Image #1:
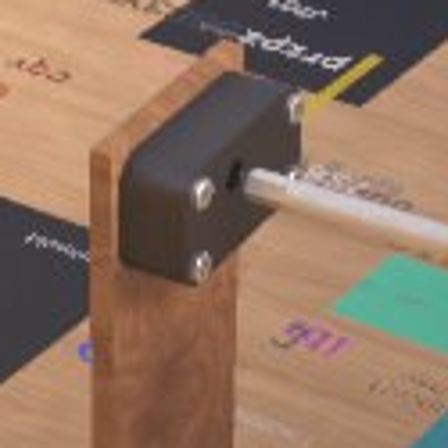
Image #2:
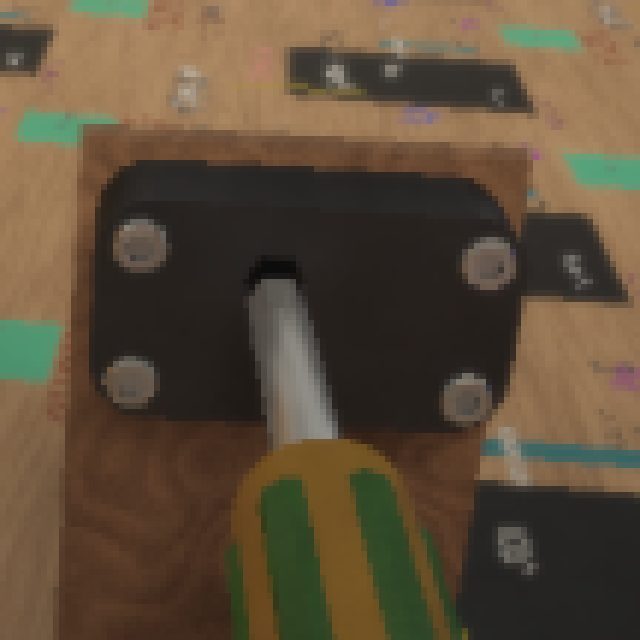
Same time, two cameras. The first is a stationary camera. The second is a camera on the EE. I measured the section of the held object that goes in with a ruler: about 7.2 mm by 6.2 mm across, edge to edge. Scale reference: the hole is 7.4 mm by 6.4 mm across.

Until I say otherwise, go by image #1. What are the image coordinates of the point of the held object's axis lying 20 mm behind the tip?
(333, 208)

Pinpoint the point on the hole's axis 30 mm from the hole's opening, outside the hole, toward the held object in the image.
(361, 212)

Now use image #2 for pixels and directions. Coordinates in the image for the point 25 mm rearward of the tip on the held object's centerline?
(294, 391)

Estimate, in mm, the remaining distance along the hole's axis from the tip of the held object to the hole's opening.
3.5 mm

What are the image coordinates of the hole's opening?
(274, 284)

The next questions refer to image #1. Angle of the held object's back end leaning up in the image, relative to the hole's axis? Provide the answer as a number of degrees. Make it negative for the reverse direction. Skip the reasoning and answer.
-1

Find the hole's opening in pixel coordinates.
(235, 176)

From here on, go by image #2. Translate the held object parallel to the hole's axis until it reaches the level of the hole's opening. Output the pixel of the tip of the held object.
(273, 290)

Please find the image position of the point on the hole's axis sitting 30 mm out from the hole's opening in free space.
(298, 388)

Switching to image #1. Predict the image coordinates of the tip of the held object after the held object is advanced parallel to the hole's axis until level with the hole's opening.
(235, 179)

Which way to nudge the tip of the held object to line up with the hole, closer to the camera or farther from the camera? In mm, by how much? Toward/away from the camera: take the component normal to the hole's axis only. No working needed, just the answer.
0.3 mm closer

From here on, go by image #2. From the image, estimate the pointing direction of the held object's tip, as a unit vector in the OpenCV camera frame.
[0.00, -0.48, 0.88]

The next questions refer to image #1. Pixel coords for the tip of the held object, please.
(249, 183)

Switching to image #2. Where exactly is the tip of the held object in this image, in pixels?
(275, 300)
